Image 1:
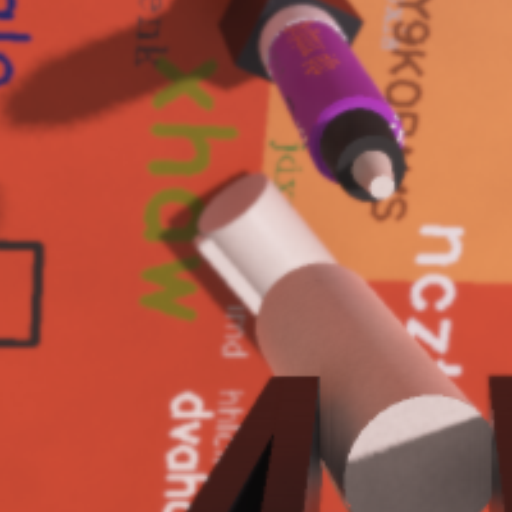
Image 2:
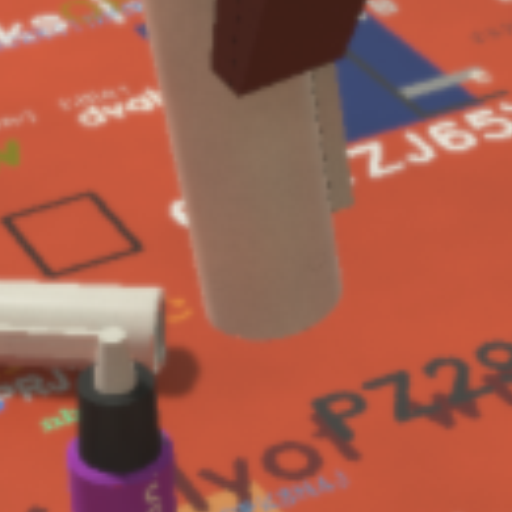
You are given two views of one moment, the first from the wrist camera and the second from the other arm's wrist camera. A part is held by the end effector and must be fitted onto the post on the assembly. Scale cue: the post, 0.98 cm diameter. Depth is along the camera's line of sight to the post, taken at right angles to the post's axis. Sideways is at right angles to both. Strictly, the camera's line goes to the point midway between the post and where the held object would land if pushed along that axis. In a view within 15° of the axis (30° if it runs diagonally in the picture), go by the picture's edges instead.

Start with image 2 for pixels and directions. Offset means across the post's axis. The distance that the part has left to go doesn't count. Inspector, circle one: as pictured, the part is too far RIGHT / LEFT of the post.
Right
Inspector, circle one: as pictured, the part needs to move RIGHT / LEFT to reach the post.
Left
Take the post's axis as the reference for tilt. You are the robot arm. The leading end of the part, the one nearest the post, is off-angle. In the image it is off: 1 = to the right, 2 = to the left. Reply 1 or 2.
1
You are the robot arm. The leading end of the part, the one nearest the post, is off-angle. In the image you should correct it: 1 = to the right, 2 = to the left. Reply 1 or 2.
2
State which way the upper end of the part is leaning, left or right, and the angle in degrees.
Left, 8 degrees
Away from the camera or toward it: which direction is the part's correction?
Toward the camera.
